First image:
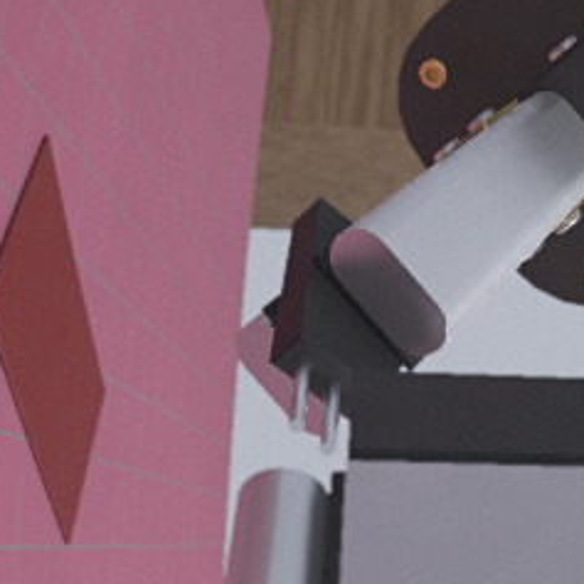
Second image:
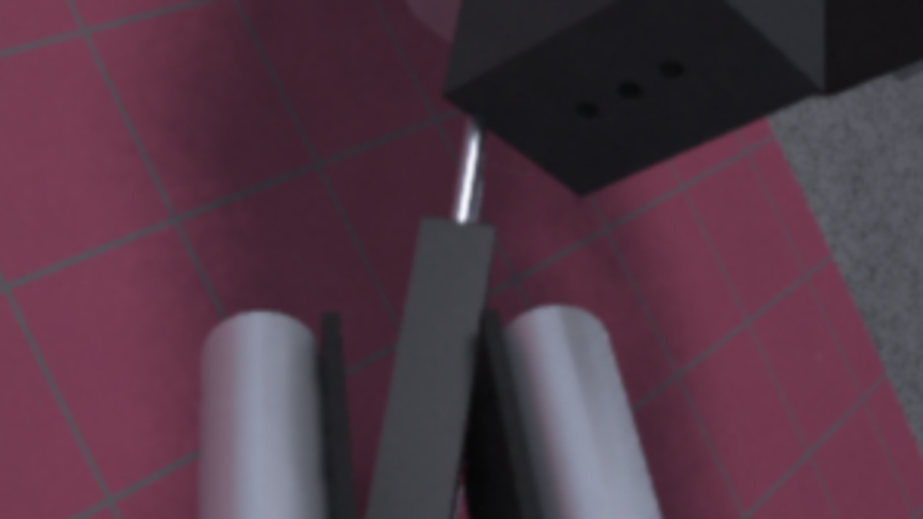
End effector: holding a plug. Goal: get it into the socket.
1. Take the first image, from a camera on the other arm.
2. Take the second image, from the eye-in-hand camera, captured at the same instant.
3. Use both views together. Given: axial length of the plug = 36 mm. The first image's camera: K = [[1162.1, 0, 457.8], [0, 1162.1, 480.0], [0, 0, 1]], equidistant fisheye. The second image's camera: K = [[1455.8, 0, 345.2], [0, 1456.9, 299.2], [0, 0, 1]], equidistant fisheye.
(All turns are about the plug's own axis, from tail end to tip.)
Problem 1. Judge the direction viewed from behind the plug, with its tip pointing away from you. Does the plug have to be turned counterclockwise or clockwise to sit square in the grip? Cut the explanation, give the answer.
Clockwise
